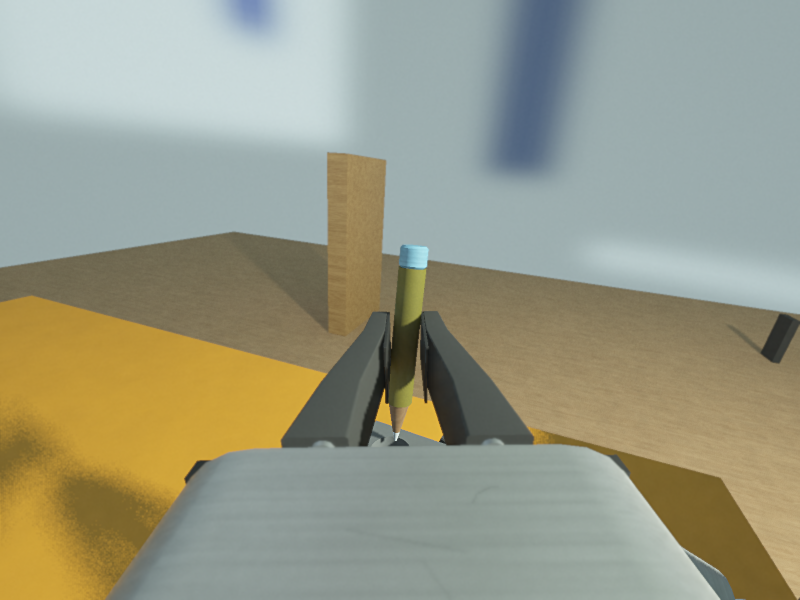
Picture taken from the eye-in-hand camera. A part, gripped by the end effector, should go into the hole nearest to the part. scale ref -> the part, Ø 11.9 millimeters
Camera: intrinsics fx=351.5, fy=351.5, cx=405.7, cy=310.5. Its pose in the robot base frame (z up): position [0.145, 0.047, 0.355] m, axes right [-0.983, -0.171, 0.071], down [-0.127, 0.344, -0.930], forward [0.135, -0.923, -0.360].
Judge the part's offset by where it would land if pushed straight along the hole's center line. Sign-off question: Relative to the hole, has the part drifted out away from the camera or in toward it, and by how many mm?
Out away from the camera, 5.1 mm
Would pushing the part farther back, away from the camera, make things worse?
Yes
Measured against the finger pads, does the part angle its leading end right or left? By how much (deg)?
6° left
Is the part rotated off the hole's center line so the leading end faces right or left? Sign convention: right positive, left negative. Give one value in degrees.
-5
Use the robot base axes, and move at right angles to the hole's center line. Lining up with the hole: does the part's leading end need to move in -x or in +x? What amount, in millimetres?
1.3 mm +x
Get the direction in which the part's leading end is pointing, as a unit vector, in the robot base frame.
[0.00, 0.13, -0.99]
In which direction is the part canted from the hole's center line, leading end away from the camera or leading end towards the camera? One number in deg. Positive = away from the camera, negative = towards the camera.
-5
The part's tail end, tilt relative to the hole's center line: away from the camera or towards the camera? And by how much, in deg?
5° away
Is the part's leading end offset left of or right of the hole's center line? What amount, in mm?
2.4 mm right
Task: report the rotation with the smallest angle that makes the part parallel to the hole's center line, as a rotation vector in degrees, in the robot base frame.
[-6, 4, 0]
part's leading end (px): (395, 440)
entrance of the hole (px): (390, 449)
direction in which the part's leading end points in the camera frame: [-0.09, 0.97, 0.24]
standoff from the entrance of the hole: 1.2 mm
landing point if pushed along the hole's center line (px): (395, 442)
